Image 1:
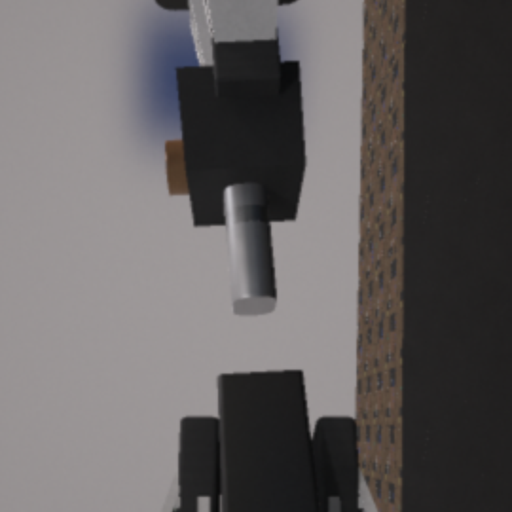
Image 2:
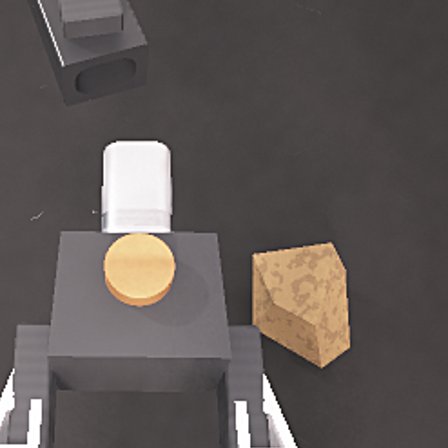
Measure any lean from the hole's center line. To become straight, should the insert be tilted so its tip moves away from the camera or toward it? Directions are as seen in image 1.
It should be tilted so its tip moves toward the camera.

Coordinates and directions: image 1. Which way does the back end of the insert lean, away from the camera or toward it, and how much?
Toward the camera, 19 degrees.
